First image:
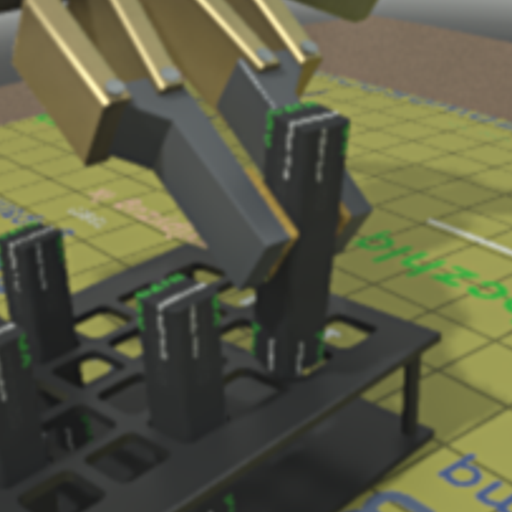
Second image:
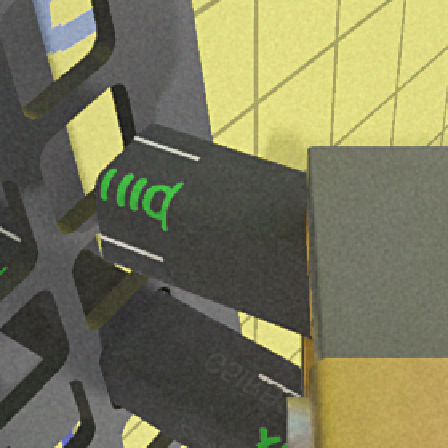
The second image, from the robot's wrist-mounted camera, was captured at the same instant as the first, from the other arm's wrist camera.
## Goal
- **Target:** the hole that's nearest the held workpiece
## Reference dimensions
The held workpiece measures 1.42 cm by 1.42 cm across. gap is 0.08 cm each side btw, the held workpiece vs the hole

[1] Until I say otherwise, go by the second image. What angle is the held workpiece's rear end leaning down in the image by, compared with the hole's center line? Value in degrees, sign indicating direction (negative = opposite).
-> -6

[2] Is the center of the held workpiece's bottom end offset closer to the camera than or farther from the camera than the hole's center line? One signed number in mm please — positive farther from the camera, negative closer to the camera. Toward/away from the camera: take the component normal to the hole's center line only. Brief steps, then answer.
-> The second image: tip at (128, 190), hole at (93, 160)
The first image: tip at (286, 357), hole at (295, 357)
Let g be the gap along the axis, d the offset away from the second image's camera, and s the offset downward in the second image
s ≈ 1.5 mm
In the second image it looks 5.7 mm out along the axis: 0.82 g + 0.58 d = 5.7
In the first image it looks -0.2 mm out along the axis: 0.87 g - 0.49 d + 0.07 s = -0.2
Solving: g = 2.9 mm, d = 5.7 mm
Answer: 5.7

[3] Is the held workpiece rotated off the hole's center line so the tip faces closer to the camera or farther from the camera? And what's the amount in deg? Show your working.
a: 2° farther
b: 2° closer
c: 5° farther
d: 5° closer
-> Tip at (128, 190)
20 mm back along its center line: (268, 240)
If it were straight, that would be at (255, 254)
The difference has a component of 6.8 px farther from the camera
At about 3.66 px/mm, that's 6.8 / 3.66 = 1.9 mm
Its rear end leans asin(1.9 / 20) = 5° that way, so its tip points closer to the camera
Answer: d

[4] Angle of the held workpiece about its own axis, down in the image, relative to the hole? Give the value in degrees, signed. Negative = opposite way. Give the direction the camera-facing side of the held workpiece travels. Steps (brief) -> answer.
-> Across its tip, its midline runs from (96, 223) to (158, 160)
Matched to the hole, that would run from (97, 229) to (157, 154)
So it's rolled about 8° up in the image
Answer: -8

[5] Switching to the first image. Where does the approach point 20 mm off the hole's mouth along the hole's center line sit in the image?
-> (293, 288)

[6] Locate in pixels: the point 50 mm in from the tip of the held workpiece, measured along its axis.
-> (303, 181)

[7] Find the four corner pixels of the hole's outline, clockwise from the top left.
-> (252, 359), (292, 336), (337, 354), (298, 378)

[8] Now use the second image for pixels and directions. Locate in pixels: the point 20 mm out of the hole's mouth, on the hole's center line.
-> (220, 223)

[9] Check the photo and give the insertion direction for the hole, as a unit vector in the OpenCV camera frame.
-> [-0.80, -0.38, 0.46]

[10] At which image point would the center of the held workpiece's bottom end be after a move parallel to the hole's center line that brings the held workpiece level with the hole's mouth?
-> (111, 182)

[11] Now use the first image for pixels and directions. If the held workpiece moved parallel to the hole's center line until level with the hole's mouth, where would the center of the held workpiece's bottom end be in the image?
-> (286, 367)

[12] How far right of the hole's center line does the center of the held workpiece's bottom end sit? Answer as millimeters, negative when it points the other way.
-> -2.3
